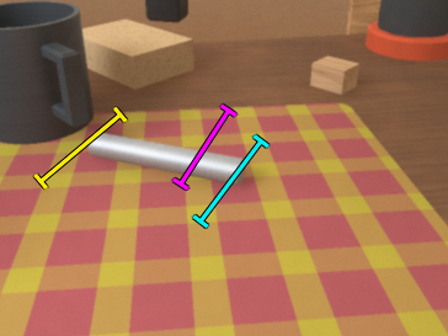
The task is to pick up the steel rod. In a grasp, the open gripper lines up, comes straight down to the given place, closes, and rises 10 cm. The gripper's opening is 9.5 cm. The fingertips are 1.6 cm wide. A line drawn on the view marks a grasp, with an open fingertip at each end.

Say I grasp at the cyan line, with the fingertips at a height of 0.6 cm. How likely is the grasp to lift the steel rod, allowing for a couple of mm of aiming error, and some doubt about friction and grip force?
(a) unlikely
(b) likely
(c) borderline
b
